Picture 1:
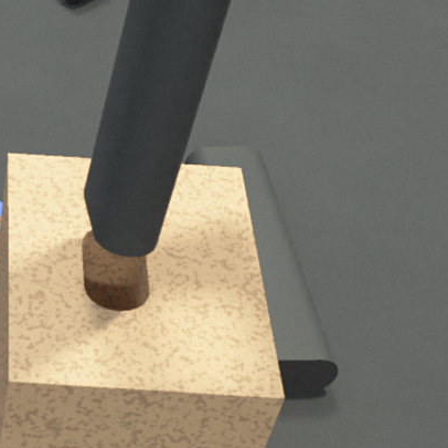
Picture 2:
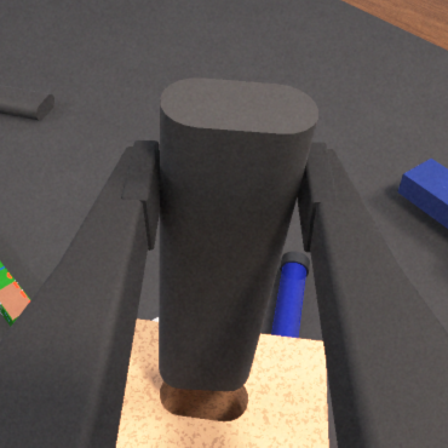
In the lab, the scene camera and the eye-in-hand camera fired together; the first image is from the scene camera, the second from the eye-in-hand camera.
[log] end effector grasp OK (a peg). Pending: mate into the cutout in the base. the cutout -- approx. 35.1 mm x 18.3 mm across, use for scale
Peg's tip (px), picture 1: [119, 217]
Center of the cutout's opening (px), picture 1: [115, 267]
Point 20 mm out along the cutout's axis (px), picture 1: [127, 212]
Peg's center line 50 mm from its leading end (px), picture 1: [164, 50]
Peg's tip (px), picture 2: [204, 366]
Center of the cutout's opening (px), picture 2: [203, 395]
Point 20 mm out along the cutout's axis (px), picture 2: [204, 368]
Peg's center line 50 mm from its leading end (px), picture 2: [214, 293]
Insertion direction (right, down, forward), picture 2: [-0.02, 0.77, 0.64]
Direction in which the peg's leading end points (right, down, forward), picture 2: [-0.08, 0.72, 0.69]
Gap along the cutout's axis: 18.2 mm
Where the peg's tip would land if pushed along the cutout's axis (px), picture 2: [204, 390]
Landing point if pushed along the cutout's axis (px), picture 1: [108, 266]
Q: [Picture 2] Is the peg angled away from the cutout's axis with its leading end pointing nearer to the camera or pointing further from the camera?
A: Further
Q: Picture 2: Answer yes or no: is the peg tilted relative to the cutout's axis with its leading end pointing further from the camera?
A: Yes
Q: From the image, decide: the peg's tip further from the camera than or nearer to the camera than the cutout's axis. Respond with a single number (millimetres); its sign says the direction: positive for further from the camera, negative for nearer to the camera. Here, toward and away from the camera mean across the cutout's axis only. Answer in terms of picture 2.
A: 1.8
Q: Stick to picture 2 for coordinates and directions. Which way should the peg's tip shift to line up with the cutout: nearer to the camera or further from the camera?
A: Nearer
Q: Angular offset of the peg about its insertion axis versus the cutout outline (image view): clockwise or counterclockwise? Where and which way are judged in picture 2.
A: counterclockwise
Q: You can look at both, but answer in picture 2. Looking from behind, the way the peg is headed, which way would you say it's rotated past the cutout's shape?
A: Counterclockwise.
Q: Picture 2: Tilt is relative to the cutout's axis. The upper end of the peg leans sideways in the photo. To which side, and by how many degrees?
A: Right, 3°
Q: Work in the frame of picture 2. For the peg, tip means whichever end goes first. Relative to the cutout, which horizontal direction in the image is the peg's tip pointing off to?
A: Left
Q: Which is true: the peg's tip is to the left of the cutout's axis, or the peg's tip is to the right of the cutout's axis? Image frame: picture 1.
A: Left
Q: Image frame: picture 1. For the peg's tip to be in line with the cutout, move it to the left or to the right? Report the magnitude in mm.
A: Right, 1.7 mm
